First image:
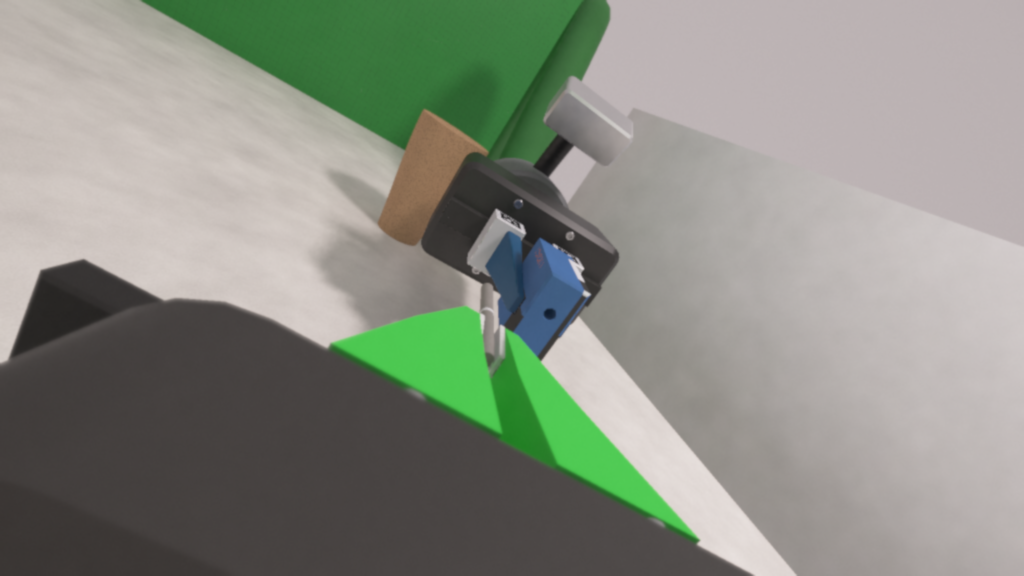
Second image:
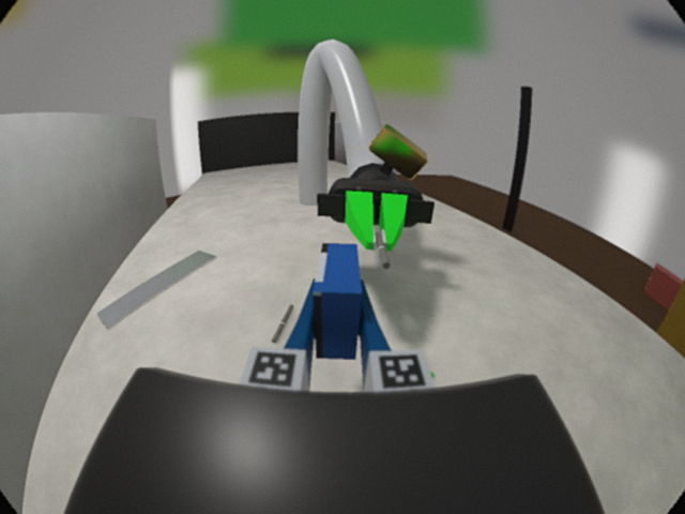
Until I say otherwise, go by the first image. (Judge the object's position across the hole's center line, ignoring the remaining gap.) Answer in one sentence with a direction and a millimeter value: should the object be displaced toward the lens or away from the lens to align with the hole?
It should be displaced 16 mm away from the lens.

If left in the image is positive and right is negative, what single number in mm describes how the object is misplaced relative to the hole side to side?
+21 mm

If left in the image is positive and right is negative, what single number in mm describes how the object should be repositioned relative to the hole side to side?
-21 mm
